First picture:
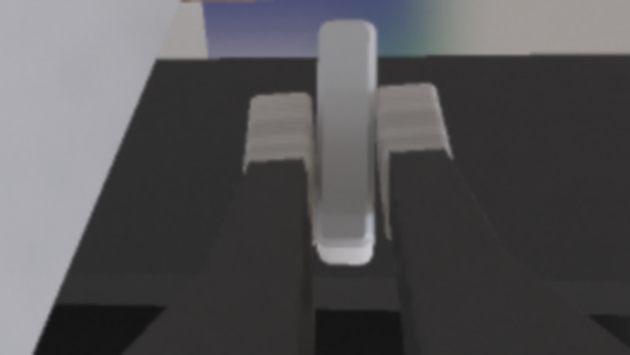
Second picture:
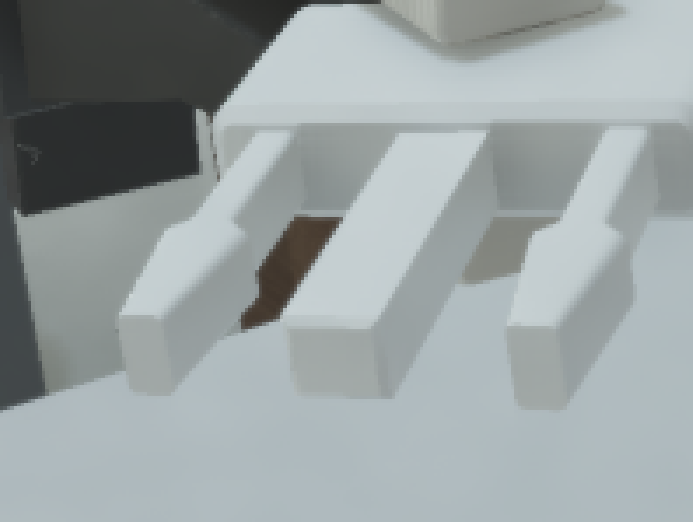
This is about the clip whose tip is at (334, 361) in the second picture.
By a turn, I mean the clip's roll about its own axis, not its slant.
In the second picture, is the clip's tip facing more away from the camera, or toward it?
toward

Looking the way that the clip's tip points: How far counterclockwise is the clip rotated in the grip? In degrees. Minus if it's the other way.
-5
